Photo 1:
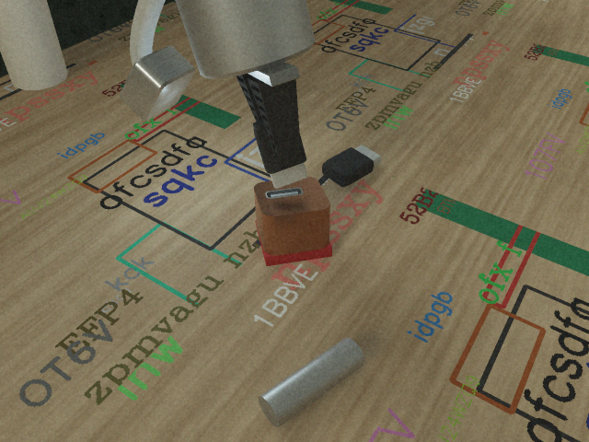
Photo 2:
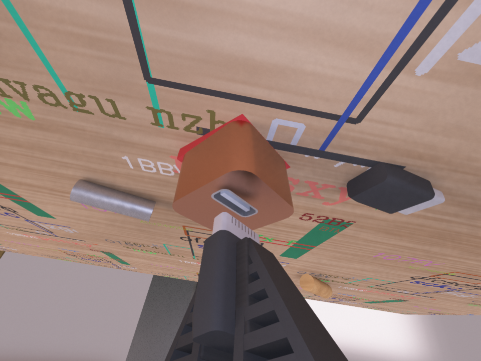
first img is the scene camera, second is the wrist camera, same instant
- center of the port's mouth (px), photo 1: [284, 193]
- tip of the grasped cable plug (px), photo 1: [290, 181]
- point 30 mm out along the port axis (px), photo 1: [282, 150]
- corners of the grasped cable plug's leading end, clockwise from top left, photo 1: [273, 185], [305, 174], [308, 177], [276, 189]
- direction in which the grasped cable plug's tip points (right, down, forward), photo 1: [0.26, 0.86, 0.44]
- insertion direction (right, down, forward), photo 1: [0.02, 0.83, 0.55]
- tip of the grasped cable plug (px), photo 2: [237, 227]
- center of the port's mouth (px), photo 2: [235, 204]
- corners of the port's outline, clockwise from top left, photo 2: [211, 196], [225, 189], [257, 211], [244, 217]
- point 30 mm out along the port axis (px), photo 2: [235, 276]
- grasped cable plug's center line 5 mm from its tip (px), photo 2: [237, 237]
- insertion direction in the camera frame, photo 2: [-0.01, -0.78, 0.62]
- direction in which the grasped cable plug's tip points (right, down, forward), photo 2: [0.00, -0.60, 0.80]
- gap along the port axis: 9.1 mm
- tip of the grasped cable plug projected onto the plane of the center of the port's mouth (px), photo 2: [237, 209]
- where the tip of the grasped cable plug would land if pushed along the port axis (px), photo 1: [291, 193]

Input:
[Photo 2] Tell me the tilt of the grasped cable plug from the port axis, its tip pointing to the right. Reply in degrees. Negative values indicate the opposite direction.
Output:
0.5

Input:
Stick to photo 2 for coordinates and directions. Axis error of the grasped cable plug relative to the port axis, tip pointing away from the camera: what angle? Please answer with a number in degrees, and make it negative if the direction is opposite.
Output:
14.9

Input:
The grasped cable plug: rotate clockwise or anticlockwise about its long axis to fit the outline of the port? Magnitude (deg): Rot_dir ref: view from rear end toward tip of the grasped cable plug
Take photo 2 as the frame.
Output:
5.6 degrees clockwise

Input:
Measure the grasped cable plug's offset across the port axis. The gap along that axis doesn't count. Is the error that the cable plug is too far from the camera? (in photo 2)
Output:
Yes

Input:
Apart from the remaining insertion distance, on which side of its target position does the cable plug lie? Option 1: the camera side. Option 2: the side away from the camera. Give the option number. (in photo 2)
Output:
2

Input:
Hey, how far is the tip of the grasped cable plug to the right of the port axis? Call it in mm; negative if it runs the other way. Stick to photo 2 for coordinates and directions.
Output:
0.8

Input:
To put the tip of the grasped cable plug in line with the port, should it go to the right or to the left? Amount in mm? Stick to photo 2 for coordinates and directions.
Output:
0.8 mm left

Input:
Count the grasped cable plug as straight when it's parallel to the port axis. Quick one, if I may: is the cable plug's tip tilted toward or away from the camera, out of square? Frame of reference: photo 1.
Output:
Toward

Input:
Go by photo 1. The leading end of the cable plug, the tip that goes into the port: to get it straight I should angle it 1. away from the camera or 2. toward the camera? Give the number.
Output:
1
